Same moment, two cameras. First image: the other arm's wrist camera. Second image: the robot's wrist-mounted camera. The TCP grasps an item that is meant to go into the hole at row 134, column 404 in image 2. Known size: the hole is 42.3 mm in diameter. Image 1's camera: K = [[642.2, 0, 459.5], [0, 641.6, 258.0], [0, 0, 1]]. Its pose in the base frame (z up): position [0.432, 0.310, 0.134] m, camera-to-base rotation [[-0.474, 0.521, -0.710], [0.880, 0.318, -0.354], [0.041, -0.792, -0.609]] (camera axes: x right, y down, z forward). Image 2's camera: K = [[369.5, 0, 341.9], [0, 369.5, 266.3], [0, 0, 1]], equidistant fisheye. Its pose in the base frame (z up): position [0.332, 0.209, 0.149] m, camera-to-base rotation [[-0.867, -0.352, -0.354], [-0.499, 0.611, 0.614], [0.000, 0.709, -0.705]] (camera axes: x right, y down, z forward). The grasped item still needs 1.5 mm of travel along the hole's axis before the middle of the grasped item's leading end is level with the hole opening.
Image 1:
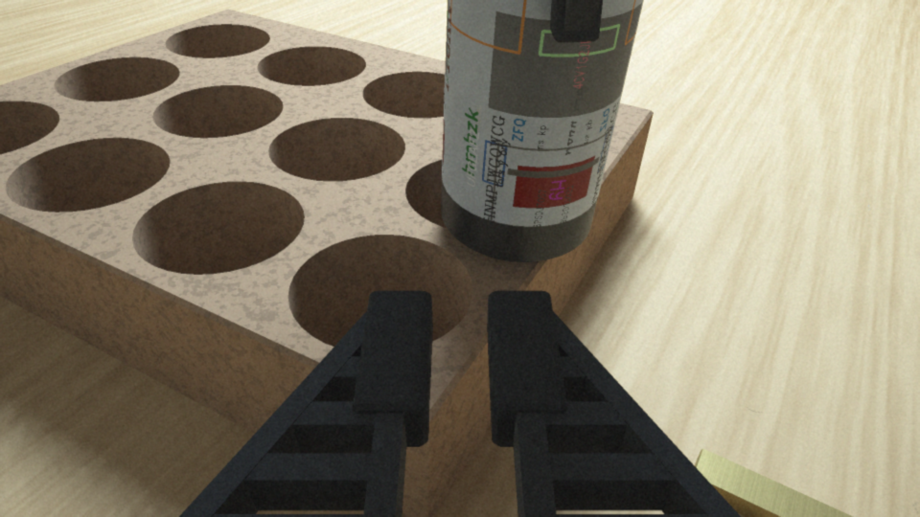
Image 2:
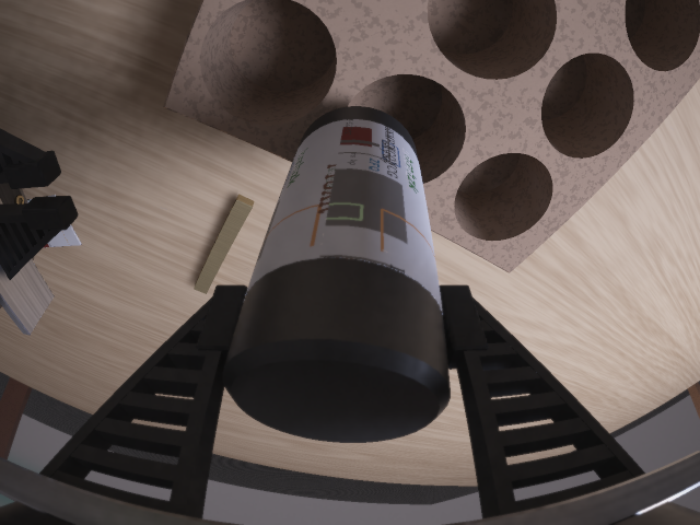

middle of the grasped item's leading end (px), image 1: [515, 217]
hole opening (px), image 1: [479, 191]
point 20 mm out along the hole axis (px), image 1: [483, 127]
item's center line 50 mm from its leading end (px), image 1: [539, 34]
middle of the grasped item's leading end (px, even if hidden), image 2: [357, 158]
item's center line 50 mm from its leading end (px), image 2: [347, 263]
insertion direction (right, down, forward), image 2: [0.00, -0.71, 0.71]
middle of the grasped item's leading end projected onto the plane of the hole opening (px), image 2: [357, 156]
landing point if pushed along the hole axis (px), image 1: [514, 222]

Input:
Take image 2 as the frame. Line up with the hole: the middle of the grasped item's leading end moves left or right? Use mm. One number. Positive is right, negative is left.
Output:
16.9

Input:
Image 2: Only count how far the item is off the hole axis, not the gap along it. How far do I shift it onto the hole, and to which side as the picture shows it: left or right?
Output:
16.9 mm to the right

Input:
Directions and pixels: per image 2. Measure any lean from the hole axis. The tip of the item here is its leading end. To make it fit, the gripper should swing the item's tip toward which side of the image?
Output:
Left

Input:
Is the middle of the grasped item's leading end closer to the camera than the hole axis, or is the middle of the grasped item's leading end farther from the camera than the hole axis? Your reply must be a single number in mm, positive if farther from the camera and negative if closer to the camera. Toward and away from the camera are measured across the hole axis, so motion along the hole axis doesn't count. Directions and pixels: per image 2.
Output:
5.1

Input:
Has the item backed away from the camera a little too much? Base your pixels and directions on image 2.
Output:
Yes
